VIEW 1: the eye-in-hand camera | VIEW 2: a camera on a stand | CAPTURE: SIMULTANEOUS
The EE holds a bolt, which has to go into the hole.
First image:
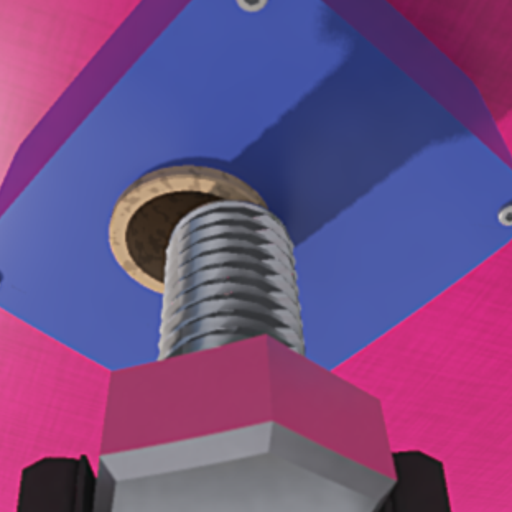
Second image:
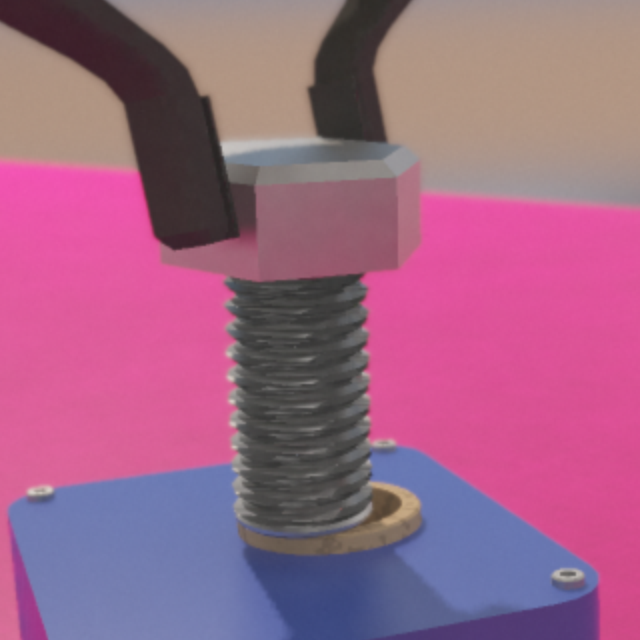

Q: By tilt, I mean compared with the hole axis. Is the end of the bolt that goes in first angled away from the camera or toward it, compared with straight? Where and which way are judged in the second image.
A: away
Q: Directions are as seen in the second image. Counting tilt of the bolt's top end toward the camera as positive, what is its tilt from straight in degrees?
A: 3.3°
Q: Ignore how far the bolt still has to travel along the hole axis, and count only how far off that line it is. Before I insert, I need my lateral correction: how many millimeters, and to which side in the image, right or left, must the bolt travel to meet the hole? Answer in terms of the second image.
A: 3.6 mm, right
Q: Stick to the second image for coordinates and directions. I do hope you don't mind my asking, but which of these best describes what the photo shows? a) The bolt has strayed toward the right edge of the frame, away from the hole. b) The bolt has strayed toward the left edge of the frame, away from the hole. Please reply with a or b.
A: b
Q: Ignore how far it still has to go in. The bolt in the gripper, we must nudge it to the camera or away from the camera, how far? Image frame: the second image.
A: Away from the camera, 5.1 mm.
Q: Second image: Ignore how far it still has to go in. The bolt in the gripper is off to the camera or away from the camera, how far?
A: To the camera, 5.1 mm.
